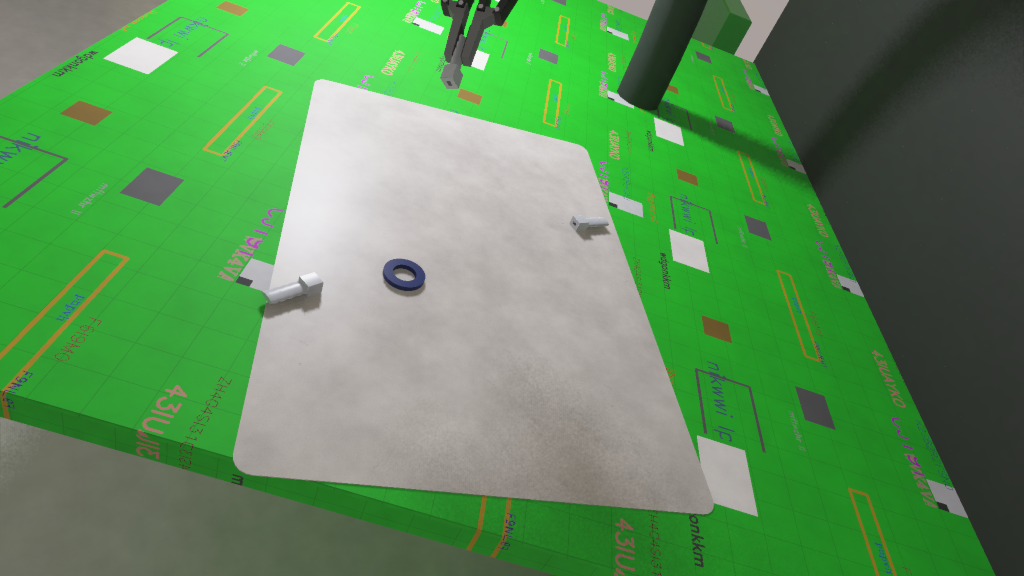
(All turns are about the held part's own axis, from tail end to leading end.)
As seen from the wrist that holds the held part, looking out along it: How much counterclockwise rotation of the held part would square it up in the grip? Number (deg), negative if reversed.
18
